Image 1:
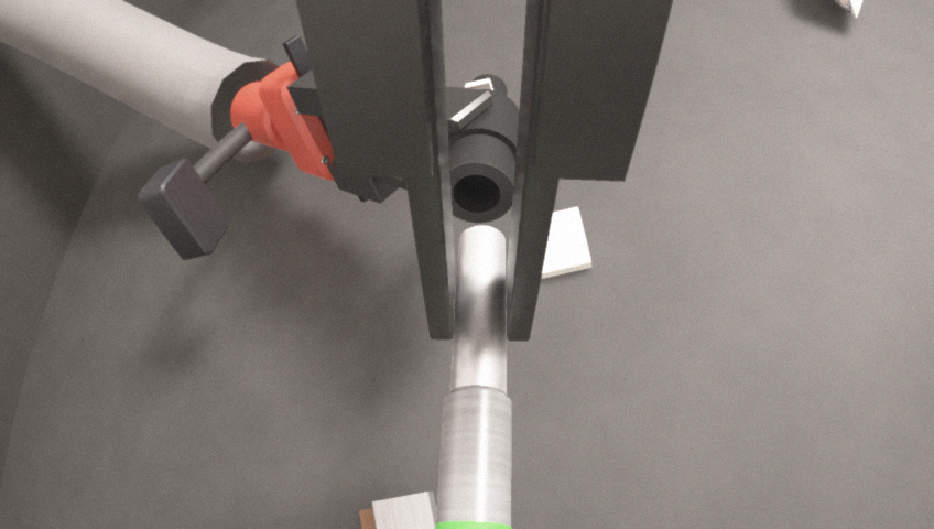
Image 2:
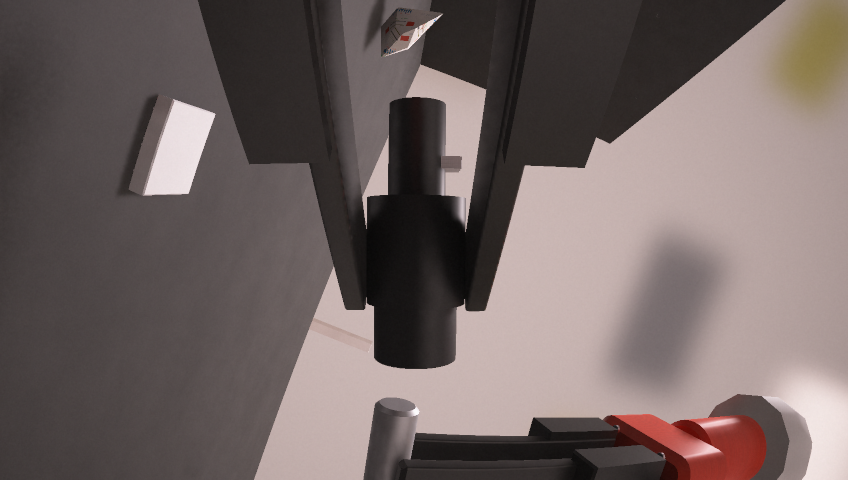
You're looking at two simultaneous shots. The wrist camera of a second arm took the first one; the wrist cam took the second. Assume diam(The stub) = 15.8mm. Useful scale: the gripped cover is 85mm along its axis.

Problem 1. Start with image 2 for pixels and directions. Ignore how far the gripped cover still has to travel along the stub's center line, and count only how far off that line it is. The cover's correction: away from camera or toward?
Away from the camera.
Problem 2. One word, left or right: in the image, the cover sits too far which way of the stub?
right
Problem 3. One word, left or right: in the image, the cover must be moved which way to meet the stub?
left
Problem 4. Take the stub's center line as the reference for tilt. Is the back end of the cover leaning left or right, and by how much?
Left, 9°
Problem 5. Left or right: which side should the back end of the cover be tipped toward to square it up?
Right
